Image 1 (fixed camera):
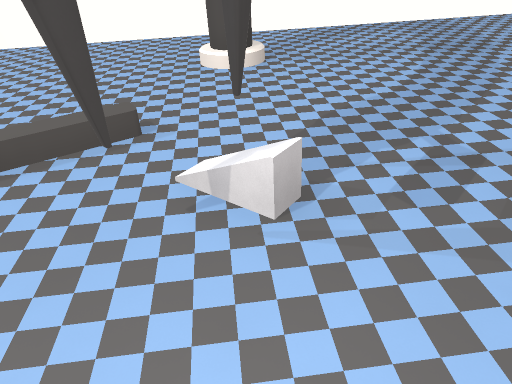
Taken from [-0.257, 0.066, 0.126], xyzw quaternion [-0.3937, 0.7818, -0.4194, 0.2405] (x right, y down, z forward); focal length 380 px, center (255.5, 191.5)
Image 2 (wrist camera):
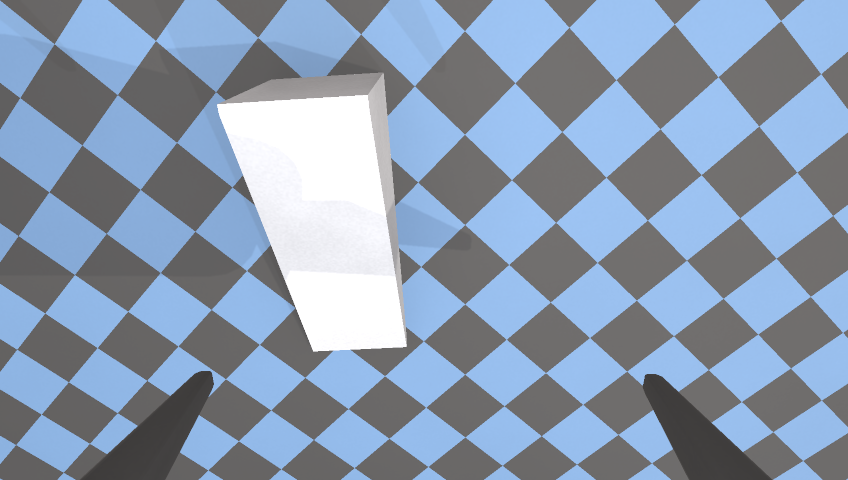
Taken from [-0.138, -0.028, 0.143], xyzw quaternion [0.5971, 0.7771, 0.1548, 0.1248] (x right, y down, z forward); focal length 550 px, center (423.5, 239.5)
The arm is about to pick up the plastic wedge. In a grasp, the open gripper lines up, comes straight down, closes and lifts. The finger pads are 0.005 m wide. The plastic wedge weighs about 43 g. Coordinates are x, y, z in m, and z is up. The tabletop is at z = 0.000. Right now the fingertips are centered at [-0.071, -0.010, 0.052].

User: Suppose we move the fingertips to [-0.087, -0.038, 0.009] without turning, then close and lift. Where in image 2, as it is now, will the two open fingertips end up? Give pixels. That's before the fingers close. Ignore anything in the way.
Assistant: [173, 202] and [509, 204]

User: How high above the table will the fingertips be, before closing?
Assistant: 0.009 m

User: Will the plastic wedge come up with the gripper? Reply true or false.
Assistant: true

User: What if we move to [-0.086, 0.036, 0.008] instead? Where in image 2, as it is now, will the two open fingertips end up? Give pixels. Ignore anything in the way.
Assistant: [447, 271] and [765, 273]

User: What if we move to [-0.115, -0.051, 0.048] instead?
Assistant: [13, 113] and [520, 114]

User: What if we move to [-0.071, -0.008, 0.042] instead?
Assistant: [241, 352] and [638, 355]
